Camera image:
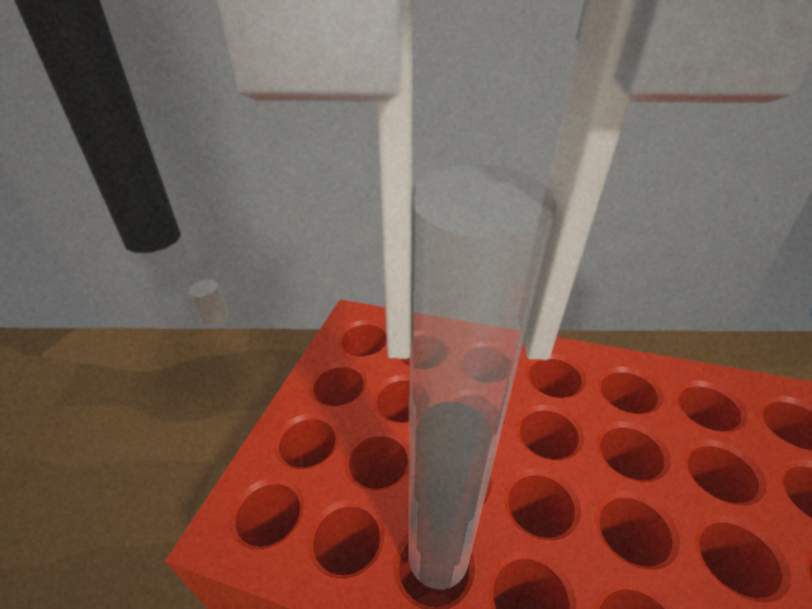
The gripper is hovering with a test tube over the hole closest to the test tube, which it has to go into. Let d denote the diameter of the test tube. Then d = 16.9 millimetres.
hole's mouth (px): (433, 564)
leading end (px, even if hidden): (438, 556)
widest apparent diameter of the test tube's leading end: 58 px
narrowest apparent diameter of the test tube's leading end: 53 px
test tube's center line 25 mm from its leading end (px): (443, 518)
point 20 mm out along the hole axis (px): (433, 532)
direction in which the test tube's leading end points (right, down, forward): [0.00, 0.74, 0.68]
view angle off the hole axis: 21°
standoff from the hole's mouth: 2.8 mm
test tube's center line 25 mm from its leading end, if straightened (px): (438, 513)
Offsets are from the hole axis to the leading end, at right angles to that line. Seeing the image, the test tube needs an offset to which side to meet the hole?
The left
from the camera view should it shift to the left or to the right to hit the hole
to the left
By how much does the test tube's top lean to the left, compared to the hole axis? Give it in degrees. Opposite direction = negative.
-3
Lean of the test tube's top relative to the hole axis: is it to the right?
yes
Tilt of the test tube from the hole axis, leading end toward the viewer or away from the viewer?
away
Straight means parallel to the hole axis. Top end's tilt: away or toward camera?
toward
